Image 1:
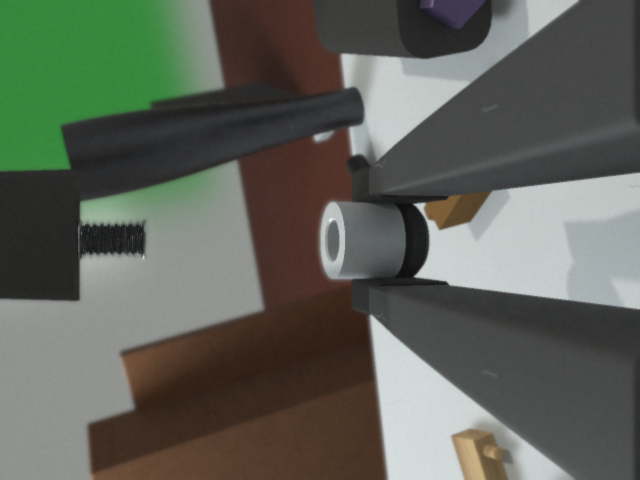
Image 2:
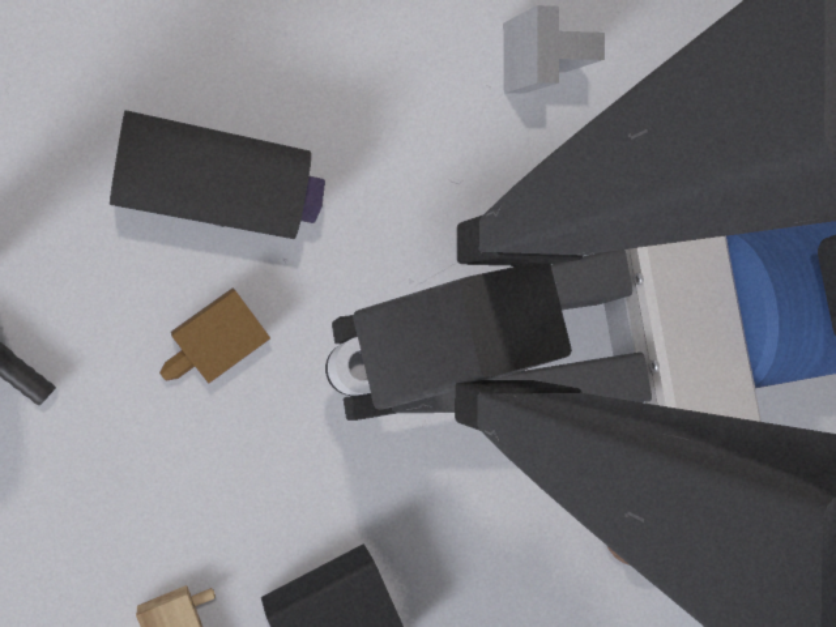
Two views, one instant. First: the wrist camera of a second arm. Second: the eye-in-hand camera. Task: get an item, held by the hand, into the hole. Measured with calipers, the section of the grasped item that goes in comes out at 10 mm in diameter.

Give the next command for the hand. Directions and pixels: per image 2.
It's lined up and straight, so push it straight in.
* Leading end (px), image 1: [146, 239]
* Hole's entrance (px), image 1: [332, 240]
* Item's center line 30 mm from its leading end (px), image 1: [7, 239]
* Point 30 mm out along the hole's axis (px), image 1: [216, 240]
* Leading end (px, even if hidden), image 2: [397, 353]
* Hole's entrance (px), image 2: [364, 364]
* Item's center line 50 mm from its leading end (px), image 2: [449, 337]
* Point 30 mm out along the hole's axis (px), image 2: [384, 358]
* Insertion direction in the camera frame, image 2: [-0.27, 0.12, 0.95]
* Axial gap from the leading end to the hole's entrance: 46.8 mm
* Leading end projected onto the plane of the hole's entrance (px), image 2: [364, 364]
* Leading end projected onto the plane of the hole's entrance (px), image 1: [332, 239]
